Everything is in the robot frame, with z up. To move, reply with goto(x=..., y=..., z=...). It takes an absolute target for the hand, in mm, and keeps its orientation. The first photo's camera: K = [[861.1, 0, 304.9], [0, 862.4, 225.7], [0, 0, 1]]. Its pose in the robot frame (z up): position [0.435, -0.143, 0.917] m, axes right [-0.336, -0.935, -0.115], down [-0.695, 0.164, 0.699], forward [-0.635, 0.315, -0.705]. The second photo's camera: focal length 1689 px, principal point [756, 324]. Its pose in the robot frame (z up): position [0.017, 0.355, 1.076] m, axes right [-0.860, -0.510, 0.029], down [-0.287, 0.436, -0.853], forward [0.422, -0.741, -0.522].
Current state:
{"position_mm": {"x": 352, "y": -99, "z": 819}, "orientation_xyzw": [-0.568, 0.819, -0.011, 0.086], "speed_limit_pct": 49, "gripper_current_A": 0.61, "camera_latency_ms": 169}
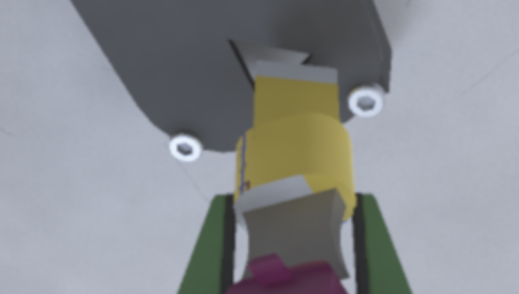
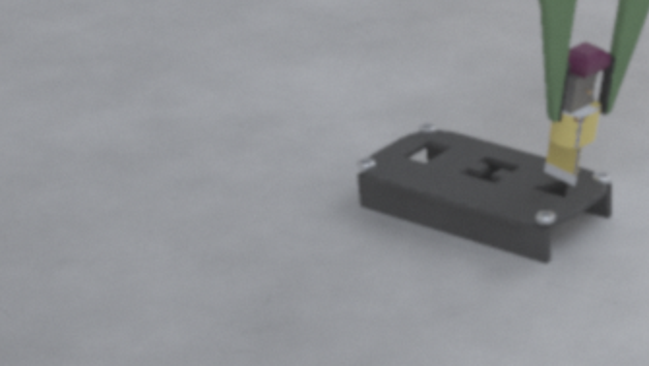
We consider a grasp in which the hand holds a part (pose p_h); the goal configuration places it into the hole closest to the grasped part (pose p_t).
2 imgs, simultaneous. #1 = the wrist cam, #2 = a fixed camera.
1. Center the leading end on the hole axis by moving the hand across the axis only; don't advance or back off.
goto(x=354, y=-94, z=819)
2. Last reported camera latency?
169 ms
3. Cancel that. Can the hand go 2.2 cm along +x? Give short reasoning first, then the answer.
Now at {"x": 352, "y": -99, "z": 819}
Move by {"x": 22, "y": 0, "z": 0}
x: 352 + 22 = 374
y: -99 + 0 = -99
z: 819 + 0 = 819
Final answer: goto(x=374, y=-99, z=819)
